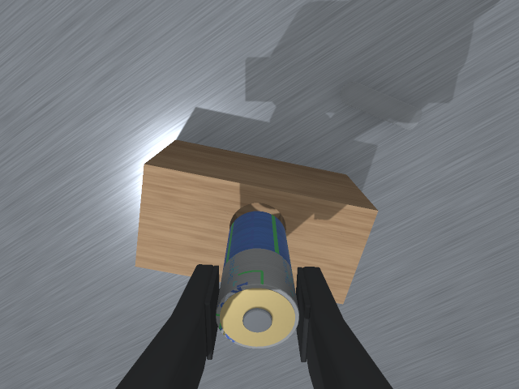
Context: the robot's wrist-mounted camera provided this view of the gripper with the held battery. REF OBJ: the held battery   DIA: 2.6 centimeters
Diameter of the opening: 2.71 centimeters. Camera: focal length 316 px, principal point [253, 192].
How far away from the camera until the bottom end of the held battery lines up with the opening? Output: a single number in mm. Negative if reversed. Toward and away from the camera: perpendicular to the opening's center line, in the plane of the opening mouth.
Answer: 0.0
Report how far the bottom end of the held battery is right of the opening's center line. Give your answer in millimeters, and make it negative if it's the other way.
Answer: -0.2
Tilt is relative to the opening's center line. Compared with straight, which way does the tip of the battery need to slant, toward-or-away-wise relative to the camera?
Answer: Away from the camera
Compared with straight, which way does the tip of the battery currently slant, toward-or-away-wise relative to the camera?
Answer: Toward the camera
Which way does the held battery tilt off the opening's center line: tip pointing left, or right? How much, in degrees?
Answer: 0 deg
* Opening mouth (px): [257, 229]
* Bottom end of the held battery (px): [257, 236]
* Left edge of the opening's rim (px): [229, 228]
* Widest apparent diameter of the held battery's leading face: 57 px
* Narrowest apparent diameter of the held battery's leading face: 49 px
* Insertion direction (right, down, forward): [0.02, -0.35, 0.94]
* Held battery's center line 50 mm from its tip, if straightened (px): [256, 314]
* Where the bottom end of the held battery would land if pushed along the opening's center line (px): [257, 229]
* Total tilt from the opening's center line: 2 deg
